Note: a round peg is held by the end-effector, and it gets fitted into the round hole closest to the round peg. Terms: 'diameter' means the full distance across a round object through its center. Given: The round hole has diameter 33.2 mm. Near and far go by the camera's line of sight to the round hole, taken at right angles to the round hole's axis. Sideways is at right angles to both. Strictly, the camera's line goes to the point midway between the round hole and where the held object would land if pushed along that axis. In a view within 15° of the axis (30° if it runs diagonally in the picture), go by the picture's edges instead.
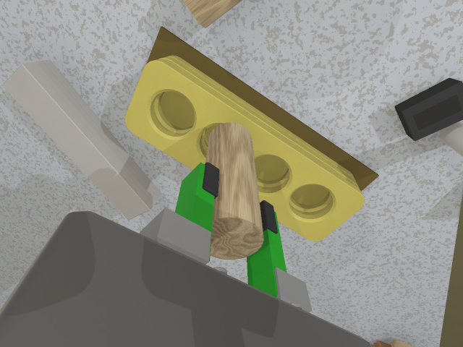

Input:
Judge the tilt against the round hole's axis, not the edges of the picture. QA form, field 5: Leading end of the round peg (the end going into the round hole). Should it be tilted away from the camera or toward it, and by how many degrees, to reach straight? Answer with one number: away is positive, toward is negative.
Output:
5°
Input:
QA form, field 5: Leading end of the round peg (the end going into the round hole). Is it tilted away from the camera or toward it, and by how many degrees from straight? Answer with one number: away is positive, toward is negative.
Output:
-5°
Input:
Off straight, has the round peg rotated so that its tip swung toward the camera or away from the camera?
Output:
Toward the camera
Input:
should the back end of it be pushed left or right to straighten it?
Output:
left
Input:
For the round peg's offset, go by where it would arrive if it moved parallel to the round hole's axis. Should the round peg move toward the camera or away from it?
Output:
away
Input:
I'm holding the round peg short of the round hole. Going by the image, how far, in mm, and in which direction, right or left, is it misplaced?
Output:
4.6 mm, right
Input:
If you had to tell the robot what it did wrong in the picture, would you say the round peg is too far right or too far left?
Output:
I'd say it's too far right.
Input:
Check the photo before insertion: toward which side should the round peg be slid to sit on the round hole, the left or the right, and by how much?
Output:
The left, 4.6 mm
